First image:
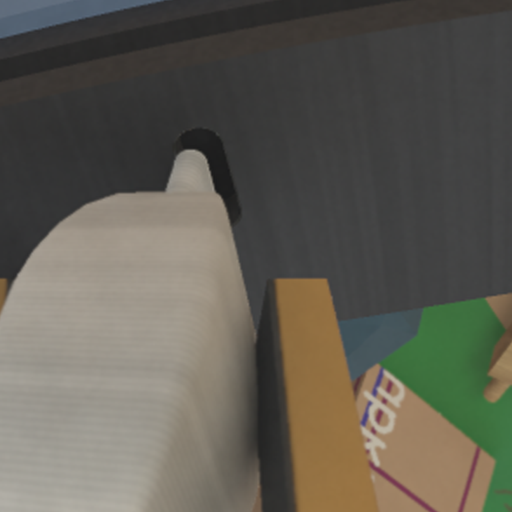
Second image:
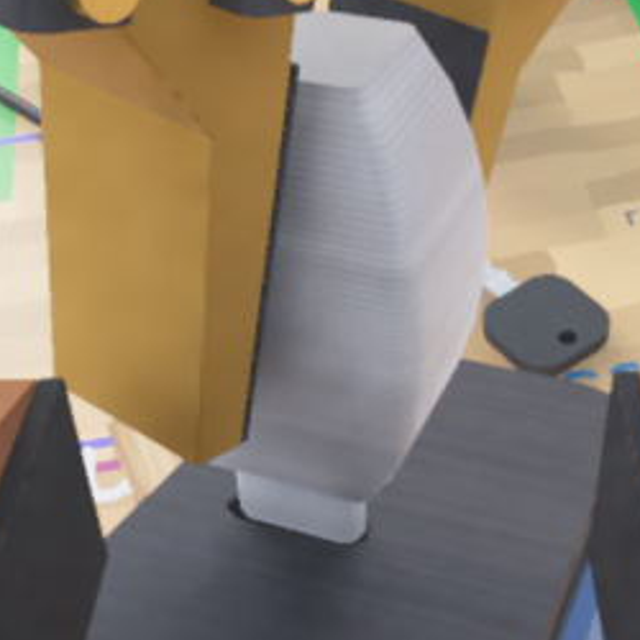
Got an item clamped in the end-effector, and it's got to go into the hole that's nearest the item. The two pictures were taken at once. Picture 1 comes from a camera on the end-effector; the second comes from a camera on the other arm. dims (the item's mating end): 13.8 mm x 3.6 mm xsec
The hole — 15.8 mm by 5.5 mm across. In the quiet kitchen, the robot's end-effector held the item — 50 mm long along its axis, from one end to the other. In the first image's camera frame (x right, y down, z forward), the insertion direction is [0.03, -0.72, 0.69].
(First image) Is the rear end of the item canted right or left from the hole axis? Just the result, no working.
left
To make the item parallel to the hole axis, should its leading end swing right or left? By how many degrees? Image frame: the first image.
left, 11°
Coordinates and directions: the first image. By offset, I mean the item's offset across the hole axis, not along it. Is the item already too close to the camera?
No
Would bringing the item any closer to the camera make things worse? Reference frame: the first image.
No
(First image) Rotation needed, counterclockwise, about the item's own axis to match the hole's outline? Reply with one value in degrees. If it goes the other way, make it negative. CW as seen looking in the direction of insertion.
2
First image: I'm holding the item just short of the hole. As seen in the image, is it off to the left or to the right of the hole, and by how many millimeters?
To the left, 1 mm
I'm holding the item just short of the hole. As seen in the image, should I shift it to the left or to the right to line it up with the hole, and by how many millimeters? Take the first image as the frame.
To the right, 1 mm
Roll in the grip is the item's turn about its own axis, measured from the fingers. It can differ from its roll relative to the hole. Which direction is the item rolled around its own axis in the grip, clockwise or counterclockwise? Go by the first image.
counterclockwise
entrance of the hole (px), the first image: (208, 181)
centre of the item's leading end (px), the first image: (200, 191)
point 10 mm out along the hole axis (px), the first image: (210, 239)
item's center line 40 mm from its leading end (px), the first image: (119, 484)
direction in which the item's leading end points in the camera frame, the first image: [0.23, -0.74, 0.63]
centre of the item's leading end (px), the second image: (302, 519)
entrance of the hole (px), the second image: (299, 516)
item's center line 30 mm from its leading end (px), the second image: (285, 269)
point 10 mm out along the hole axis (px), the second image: (301, 433)
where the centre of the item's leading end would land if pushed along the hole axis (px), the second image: (302, 523)
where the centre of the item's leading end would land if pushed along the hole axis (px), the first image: (200, 188)
